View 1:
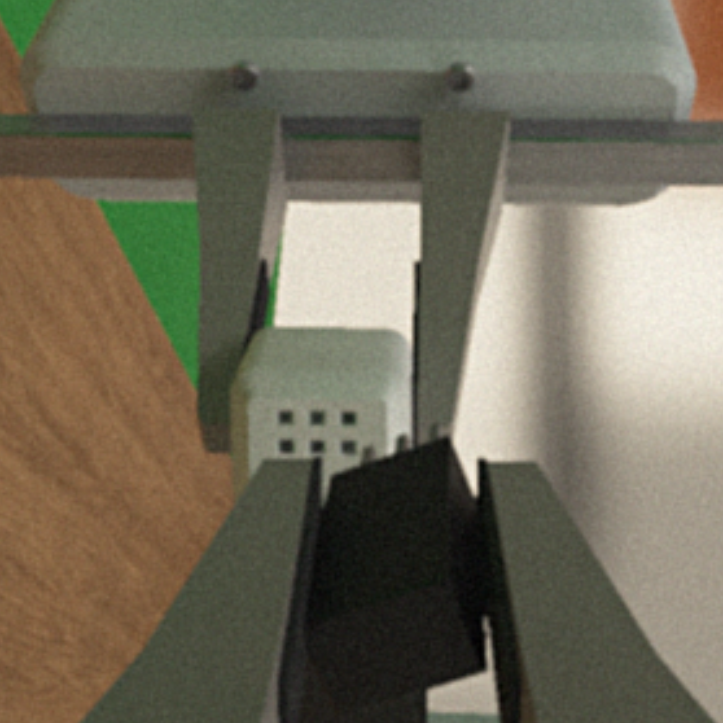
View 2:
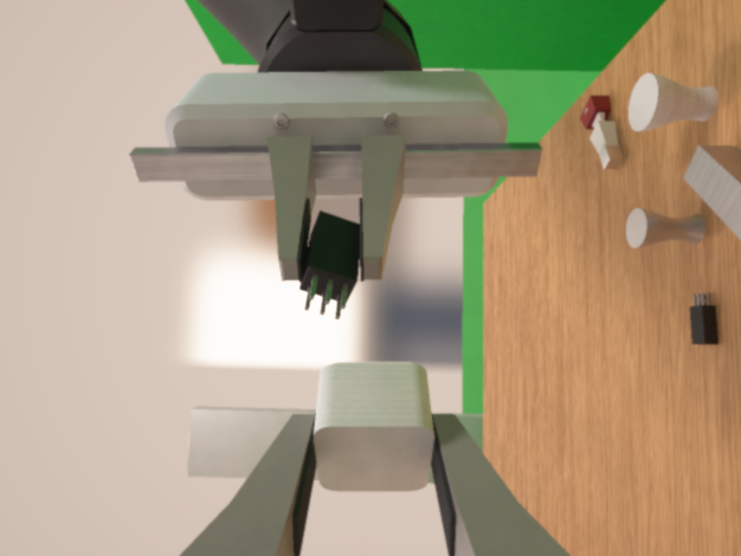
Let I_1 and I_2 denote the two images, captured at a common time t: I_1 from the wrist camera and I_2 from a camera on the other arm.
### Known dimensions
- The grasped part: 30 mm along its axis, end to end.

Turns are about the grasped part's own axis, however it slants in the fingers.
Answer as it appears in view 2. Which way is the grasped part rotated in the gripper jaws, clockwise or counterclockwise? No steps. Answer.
clockwise
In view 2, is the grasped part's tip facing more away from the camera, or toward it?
toward
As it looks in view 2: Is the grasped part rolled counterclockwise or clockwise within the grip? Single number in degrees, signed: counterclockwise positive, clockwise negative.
-22
